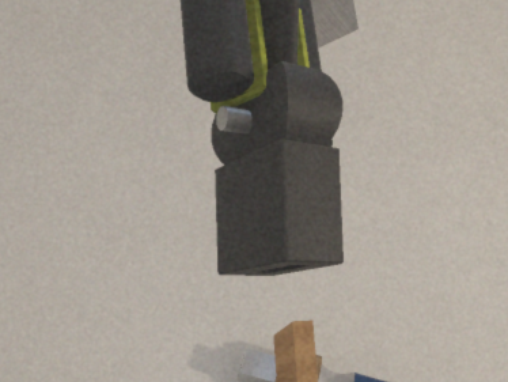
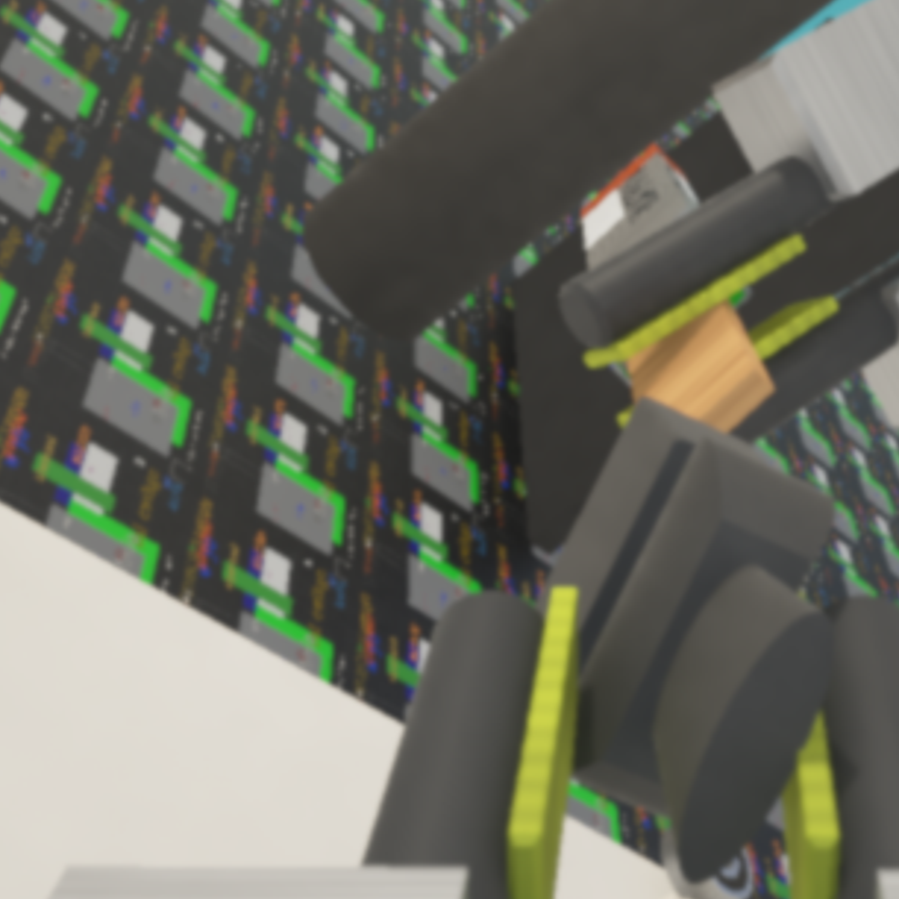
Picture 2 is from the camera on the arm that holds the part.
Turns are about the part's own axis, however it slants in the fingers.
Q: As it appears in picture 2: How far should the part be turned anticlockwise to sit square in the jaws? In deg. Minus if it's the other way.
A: 26
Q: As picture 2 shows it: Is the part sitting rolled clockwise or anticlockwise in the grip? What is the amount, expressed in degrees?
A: clockwise, 26°
